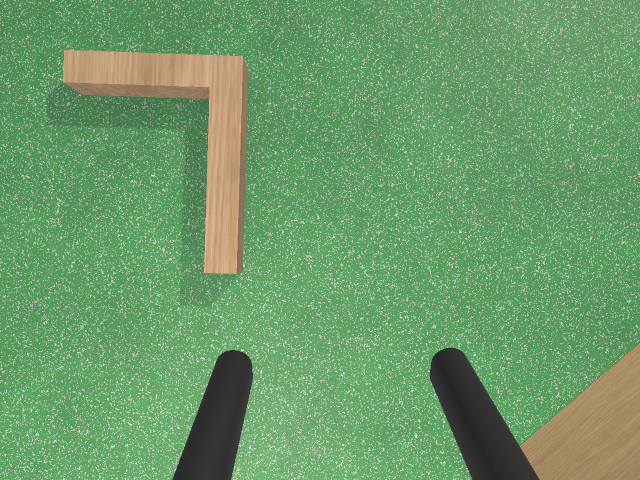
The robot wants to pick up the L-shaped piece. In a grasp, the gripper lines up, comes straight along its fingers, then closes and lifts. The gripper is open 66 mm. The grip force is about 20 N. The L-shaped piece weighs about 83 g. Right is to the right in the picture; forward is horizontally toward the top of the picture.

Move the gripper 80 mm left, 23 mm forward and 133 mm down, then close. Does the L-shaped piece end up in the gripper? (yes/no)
no
